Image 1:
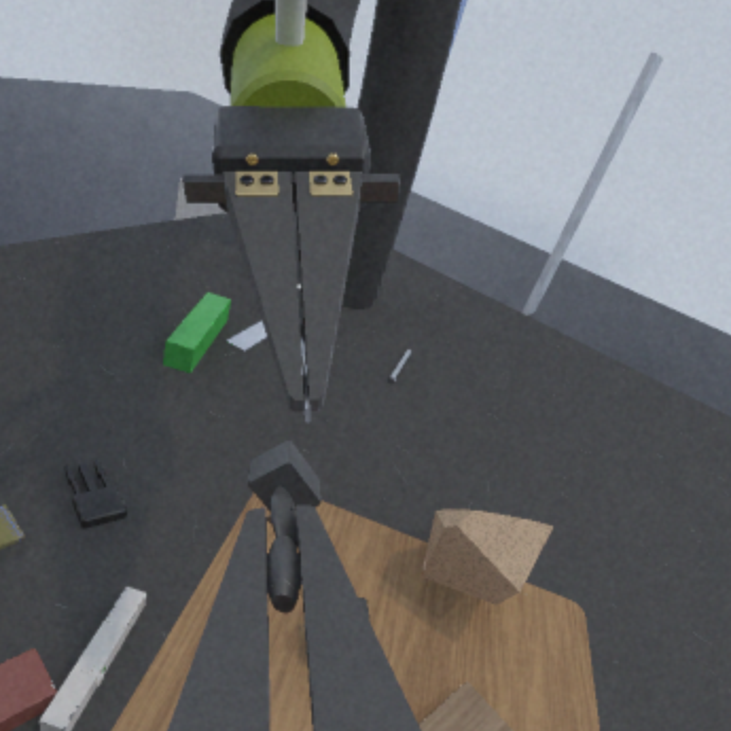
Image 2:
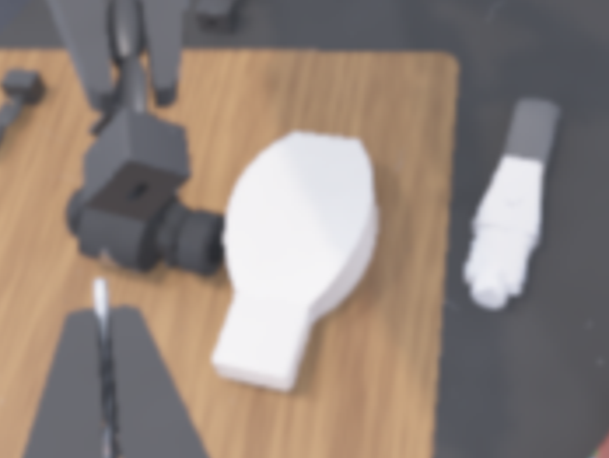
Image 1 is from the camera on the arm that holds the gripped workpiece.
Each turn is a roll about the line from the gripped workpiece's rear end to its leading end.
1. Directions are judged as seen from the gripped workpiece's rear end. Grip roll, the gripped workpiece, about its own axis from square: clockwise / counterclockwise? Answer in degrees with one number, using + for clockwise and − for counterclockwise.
-30
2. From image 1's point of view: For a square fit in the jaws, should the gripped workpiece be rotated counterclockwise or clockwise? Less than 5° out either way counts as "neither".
clockwise
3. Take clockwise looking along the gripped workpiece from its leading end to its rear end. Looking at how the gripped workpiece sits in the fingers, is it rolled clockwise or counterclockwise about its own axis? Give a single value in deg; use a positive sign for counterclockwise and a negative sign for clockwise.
-30
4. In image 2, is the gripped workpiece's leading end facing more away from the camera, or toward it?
toward
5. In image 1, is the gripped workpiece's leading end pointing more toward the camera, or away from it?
away
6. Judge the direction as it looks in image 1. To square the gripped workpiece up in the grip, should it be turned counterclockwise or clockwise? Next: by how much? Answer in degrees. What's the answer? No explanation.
clockwise, 30°
